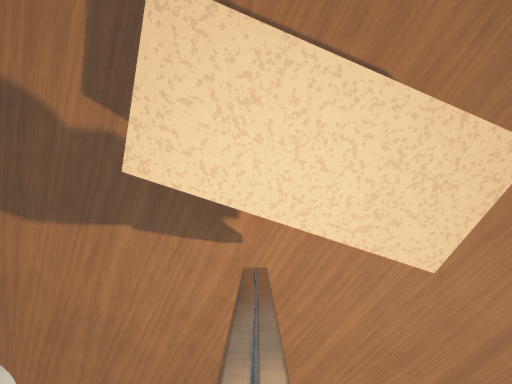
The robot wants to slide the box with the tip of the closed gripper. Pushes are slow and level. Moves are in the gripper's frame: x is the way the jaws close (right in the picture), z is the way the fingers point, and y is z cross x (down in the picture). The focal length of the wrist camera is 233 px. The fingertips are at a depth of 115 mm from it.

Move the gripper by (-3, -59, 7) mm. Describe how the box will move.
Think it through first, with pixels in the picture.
The push goes from (255, 270) to (249, 150).
In the picture, it goes mostly up.
The center of mass is at (312, 145).
The push's line passes left of the center of mass.
Pushing up, left of the center of mass, turns it clockwise.
Answer: It slides, and turns clockwise by about 20° (seen from above).
